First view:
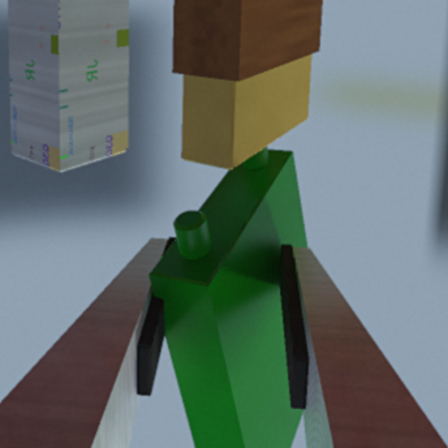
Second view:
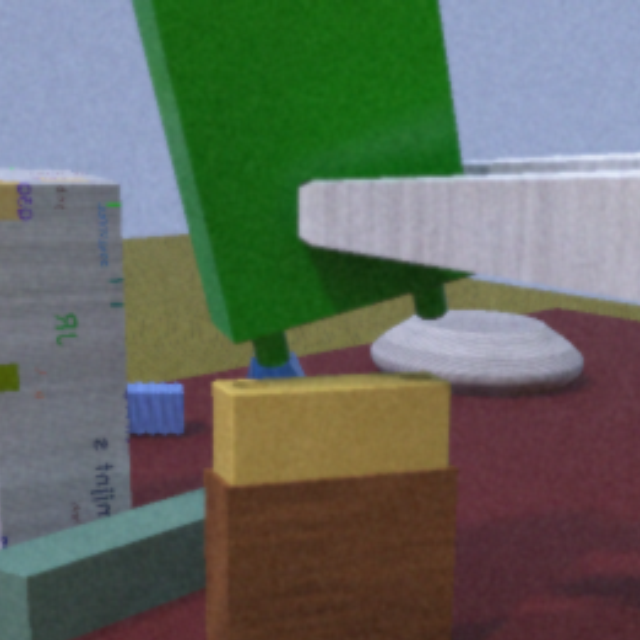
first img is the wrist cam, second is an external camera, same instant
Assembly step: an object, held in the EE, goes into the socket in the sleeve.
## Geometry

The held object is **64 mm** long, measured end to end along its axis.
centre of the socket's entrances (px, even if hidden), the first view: [252, 137]
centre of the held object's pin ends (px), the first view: [223, 172]
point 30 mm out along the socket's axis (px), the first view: [245, 285]
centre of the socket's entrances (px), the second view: [335, 381]
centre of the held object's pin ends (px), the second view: [355, 338]
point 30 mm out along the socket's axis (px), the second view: [337, 189]
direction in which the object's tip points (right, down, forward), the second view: [0.09, 0.85, 0.52]
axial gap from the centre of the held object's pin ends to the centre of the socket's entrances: 6.1 mm
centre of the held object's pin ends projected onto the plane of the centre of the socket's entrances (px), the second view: [354, 375]
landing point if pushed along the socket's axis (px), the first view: [224, 140]
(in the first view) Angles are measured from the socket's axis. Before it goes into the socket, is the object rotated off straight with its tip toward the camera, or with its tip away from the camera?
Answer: It's rotated with its tip toward the camera.
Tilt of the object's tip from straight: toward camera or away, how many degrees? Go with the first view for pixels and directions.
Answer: Toward, 11°
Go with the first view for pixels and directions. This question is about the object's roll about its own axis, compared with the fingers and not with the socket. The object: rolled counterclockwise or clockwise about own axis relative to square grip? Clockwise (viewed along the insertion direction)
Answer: counterclockwise
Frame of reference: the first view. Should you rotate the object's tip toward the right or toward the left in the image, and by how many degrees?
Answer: Toward the right, 12°
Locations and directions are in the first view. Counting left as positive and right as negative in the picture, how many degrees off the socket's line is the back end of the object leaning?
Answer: -12°
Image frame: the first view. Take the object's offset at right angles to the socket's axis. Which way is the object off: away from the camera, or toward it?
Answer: toward
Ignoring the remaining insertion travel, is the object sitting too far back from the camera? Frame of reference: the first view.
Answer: No.
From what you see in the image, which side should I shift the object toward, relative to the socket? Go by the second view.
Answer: The left
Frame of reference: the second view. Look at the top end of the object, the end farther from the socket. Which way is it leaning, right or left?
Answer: Left
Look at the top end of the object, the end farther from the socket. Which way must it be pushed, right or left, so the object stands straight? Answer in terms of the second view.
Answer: Right
